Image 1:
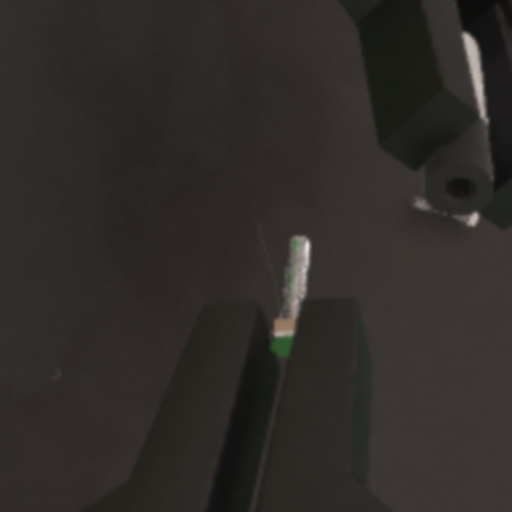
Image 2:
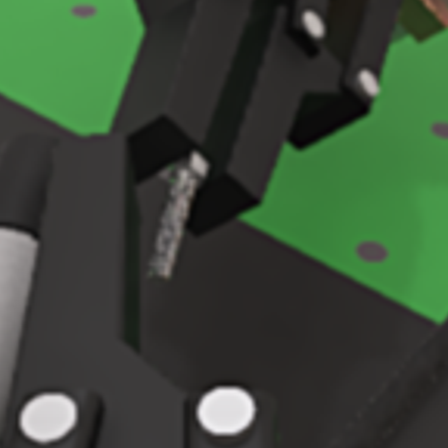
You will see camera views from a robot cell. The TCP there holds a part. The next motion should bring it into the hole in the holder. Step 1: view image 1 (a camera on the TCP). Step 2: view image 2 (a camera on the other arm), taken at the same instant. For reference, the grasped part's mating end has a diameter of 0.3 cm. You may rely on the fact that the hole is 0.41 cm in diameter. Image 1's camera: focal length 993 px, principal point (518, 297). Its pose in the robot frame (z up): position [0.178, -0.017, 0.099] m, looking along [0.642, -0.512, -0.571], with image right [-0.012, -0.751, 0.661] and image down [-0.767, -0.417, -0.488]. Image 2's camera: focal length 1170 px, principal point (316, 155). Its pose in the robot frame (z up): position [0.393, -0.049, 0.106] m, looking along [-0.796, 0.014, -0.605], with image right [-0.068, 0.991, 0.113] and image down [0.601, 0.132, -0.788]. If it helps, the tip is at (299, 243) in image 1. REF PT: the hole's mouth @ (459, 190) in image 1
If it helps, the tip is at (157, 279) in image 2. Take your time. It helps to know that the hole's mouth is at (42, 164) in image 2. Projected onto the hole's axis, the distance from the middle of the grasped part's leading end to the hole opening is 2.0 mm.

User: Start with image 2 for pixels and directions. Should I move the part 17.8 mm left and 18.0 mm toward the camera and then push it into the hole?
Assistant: No. Tilt the part's back end 2° away from the camera, pivoting on its tip. Then make that move, and push it straight in.
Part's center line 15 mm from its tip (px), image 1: (291, 311)
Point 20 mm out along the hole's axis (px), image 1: (466, 283)
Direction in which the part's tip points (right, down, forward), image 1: [-0.09, -0.67, 0.74]
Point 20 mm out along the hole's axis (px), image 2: (80, 60)
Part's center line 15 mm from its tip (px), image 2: (180, 197)
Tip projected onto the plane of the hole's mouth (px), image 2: (155, 290)
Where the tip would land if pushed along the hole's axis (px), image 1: (300, 235)
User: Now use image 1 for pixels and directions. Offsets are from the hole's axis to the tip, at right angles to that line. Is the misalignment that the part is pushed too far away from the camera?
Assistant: Yes
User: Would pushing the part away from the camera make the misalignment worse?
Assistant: Yes
